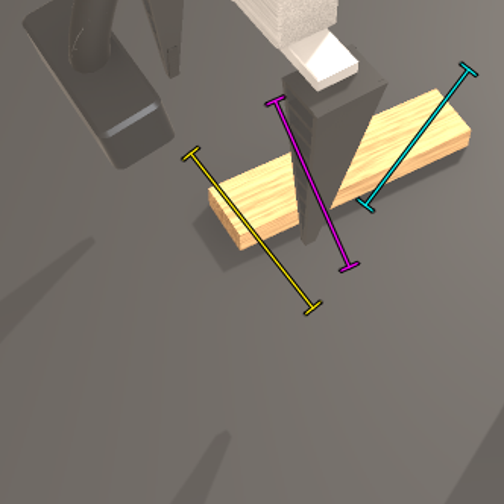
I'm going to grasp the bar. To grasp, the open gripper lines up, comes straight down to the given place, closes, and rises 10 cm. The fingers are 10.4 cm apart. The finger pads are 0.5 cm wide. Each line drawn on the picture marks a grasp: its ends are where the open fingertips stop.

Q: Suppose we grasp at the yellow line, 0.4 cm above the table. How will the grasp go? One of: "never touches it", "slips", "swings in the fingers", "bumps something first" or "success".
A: success
